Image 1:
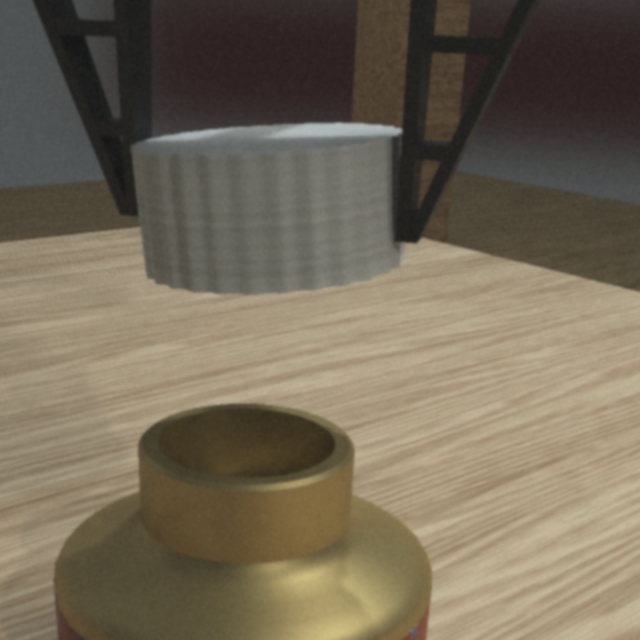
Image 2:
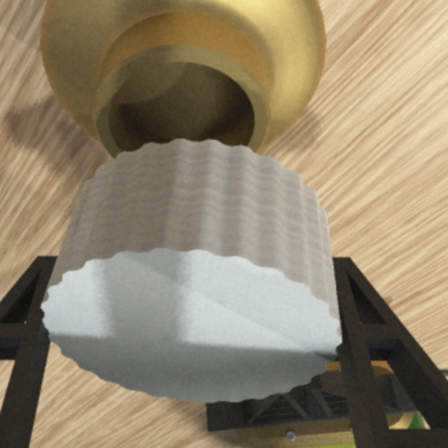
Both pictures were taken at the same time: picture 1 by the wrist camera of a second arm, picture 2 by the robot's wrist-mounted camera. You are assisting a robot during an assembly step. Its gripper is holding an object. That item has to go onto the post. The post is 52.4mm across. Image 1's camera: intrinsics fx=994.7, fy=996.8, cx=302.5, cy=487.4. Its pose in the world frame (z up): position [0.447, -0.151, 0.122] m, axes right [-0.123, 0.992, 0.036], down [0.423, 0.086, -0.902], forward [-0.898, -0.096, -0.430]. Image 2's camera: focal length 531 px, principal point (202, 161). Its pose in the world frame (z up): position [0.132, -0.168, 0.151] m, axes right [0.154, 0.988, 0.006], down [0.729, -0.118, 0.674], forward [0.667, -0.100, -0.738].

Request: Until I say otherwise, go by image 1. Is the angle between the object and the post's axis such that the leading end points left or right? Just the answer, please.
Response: right

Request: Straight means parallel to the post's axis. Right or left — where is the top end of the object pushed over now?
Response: It is pushed over to the left.
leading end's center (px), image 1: (275, 262)
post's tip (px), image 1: (246, 440)
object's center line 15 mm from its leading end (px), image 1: (270, 193)
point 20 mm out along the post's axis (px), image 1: (248, 361)
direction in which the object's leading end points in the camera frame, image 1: [0.05, 0.91, 0.42]
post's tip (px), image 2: (181, 124)
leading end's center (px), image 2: (200, 233)
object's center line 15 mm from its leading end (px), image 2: (194, 288)
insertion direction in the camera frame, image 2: [-0.01, -0.67, 0.74]
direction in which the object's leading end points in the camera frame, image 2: [0.08, -0.68, 0.73]
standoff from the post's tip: 43.1 mm
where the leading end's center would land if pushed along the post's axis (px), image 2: (200, 118)
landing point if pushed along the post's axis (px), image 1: (270, 440)

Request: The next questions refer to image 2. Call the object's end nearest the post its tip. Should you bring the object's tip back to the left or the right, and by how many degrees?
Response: The left, 5°

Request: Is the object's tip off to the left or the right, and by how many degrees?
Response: The right, 5°
